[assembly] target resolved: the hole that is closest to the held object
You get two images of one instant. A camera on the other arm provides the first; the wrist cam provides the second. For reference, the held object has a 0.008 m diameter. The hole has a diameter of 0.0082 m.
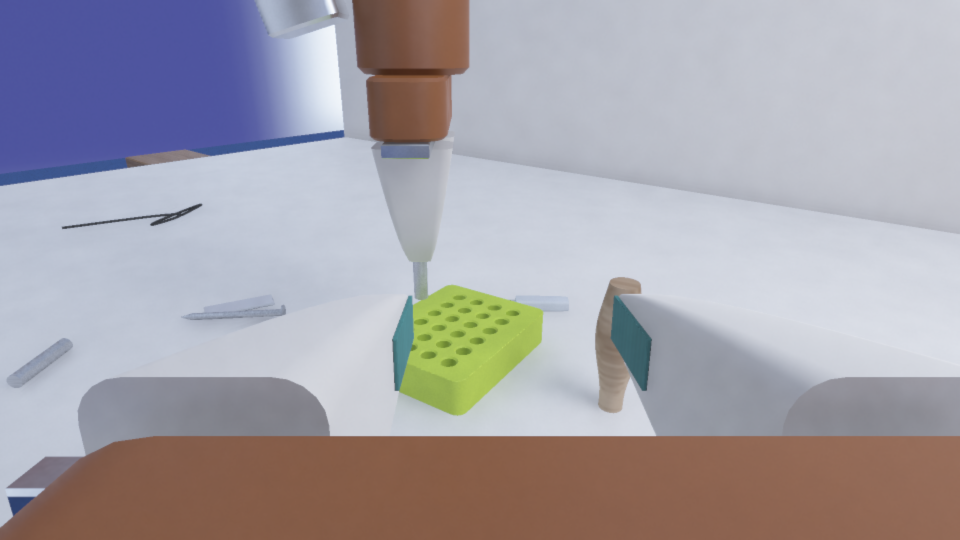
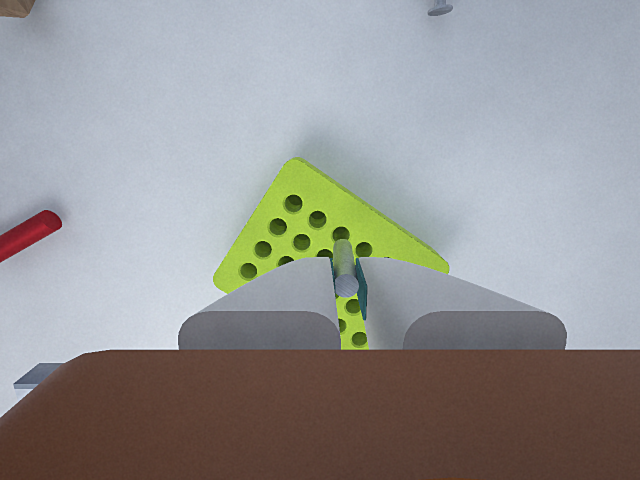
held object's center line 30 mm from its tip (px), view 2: [344, 274]
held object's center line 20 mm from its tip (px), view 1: [420, 265]
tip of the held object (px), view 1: [421, 296]
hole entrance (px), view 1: [420, 320]
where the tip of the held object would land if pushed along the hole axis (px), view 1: [422, 321]
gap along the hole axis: 16.0 mm
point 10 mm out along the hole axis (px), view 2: [342, 241]
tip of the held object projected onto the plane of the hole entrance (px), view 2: [340, 237]
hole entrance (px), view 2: [341, 235]
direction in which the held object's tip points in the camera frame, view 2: [0.04, -0.28, 0.96]
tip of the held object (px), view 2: [342, 247]
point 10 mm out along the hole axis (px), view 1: [420, 305]
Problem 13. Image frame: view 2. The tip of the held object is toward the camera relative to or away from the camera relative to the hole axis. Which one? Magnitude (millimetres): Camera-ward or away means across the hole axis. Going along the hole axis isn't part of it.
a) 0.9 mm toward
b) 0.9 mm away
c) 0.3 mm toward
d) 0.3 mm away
b
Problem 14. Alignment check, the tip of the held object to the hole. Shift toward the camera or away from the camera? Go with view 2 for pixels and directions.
toward
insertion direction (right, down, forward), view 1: [0.00, 0.92, 0.38]
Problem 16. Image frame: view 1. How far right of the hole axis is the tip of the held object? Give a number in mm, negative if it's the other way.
1.0
